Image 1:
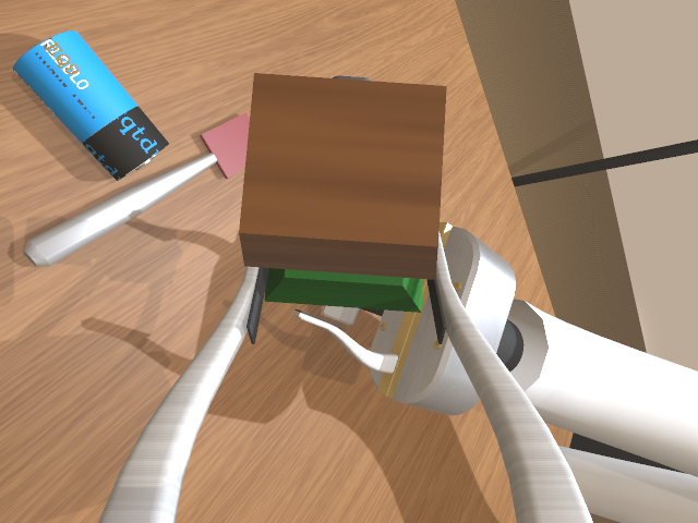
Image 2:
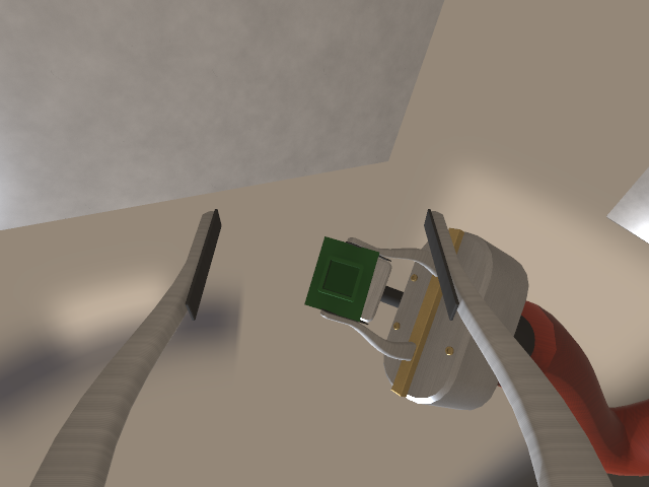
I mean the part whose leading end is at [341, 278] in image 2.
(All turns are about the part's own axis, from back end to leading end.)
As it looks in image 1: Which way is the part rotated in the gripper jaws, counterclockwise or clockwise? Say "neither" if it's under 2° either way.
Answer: Clockwise

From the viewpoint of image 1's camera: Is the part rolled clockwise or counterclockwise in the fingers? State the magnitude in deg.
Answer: Clockwise, 4.1°

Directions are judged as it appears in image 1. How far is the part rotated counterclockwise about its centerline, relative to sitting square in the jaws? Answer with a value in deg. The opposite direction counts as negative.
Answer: -4.1
